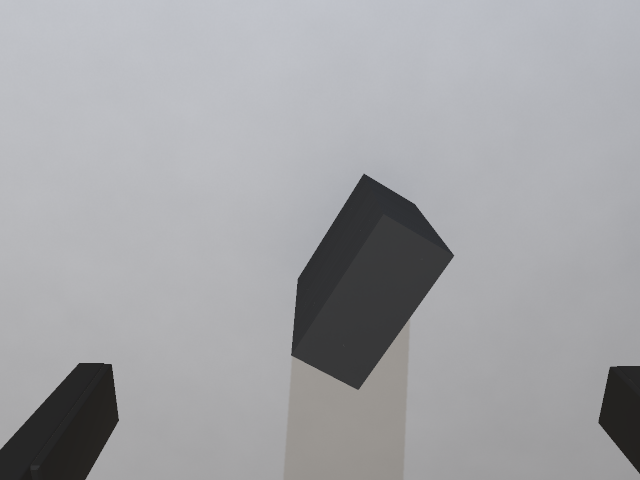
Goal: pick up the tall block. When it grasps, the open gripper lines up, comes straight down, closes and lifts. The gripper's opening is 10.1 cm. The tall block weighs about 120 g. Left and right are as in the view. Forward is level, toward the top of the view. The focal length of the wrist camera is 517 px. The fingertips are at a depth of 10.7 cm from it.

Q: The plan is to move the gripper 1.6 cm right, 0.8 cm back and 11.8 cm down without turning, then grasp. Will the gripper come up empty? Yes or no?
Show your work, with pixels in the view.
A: Open fingertips: (257, 246) and (491, 248)
Their height above the table: 3.3 cm
Way in: clear.
The fingers overlap it by 4.2 cm from their tips.
Width at the pads: 4.1 cm
Once gripped, the pads press on it about 10° from head-on.
Weight: about 120 g
Center of mass: (361, 269), 1.0 cm horizontally from the middle of where it's gripped
The pads can hold that.
Answer: No

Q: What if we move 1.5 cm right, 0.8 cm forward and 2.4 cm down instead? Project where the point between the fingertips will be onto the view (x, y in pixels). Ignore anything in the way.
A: (415, 306)

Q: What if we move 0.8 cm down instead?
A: (359, 373)

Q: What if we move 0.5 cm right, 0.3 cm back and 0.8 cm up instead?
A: (391, 431)

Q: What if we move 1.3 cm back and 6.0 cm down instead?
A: (344, 317)

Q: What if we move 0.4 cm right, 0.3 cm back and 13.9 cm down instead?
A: (345, 223)

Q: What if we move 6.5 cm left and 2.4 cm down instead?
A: (90, 339)

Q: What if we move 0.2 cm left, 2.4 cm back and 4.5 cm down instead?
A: (339, 374)
